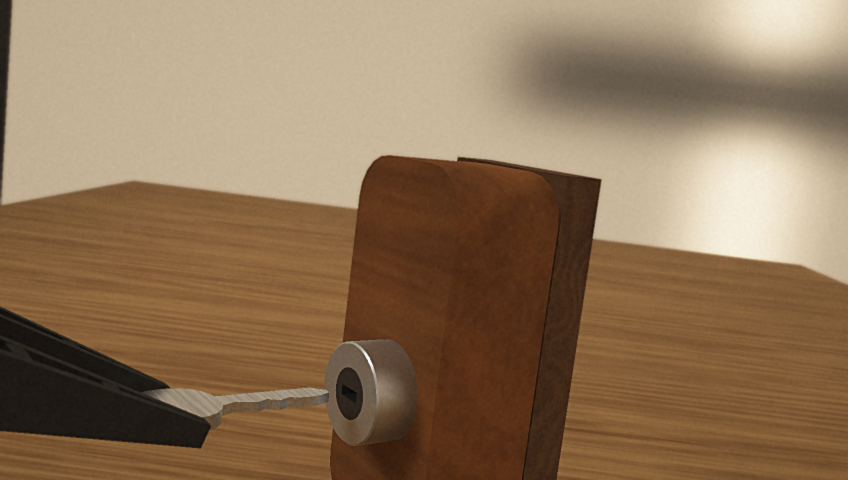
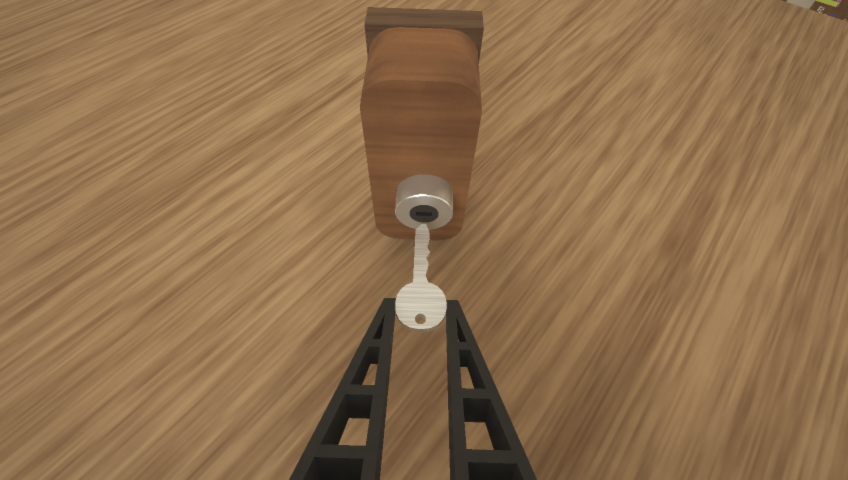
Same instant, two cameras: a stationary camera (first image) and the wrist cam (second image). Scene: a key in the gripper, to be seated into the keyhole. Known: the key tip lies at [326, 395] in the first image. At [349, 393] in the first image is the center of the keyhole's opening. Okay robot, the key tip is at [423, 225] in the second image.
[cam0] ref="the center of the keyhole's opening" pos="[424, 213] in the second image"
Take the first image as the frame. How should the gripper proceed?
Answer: It's lined up and straight, so slide it straight in.
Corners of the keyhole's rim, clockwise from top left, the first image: [342, 383], [357, 392], [355, 403], [341, 394]
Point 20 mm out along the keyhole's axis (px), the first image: [272, 401]
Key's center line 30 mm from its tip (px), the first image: [204, 408]
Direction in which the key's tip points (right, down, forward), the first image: [0.81, 0.02, 0.59]
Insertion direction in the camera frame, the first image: [0.81, 0.02, 0.59]
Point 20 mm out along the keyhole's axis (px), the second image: [422, 254]
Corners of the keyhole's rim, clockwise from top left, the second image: [416, 211], [432, 212], [431, 216], [416, 215]
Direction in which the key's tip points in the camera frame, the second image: [0.03, -0.84, 0.55]
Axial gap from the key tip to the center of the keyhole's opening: 6.1 mm
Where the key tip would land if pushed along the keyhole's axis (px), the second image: [424, 213]
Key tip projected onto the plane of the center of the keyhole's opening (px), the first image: [349, 393]
